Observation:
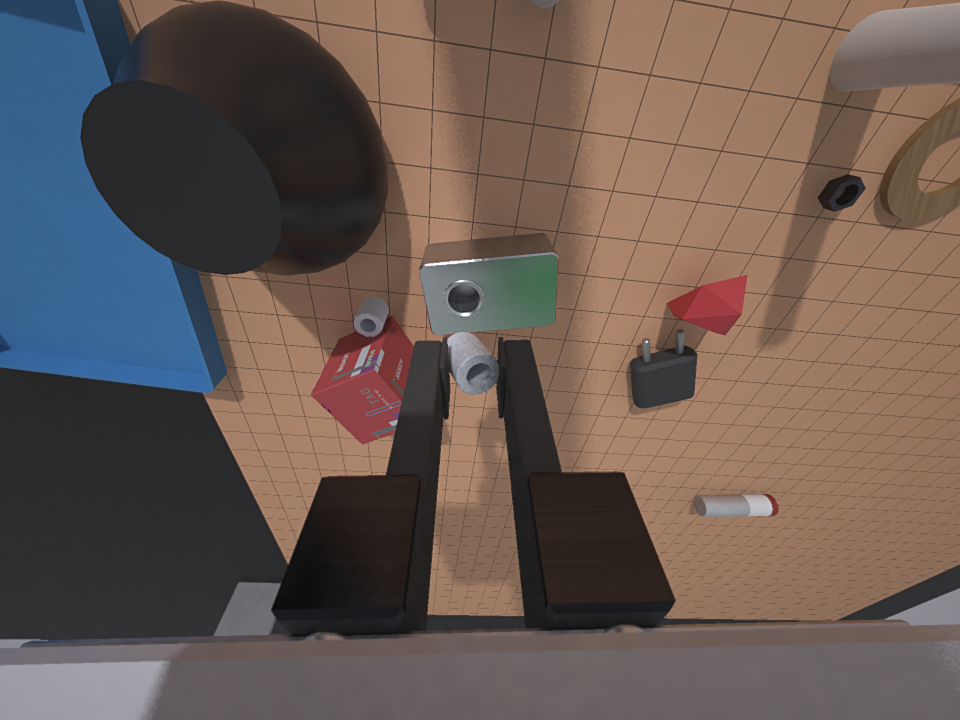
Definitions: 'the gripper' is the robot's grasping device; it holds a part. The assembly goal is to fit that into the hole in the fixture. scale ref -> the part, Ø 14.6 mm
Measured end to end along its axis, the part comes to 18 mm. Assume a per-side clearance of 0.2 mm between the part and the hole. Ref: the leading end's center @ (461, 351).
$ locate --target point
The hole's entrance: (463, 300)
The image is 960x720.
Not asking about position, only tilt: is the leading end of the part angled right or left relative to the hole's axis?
left
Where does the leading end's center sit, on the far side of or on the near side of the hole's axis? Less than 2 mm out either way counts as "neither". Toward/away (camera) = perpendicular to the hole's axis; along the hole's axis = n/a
near side
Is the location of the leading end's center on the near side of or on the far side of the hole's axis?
near side
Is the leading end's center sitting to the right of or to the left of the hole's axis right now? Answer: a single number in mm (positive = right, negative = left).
-0.4
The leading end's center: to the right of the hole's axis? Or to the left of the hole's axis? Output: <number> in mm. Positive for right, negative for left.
-0.4
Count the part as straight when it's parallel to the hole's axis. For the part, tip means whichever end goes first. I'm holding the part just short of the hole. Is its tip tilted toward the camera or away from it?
Away from the camera.
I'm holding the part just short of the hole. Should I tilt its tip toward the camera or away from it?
Toward the camera.
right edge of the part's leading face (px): (480, 349)
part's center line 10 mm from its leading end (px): (470, 363)
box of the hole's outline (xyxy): [447, 285, 480, 314]
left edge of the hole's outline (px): (447, 299)
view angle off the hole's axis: 28 degrees
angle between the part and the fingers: 22 degrees
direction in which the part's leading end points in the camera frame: [-0.35, -0.43, 0.83]
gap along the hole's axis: 46.3 mm
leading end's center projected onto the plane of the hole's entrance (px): (463, 291)
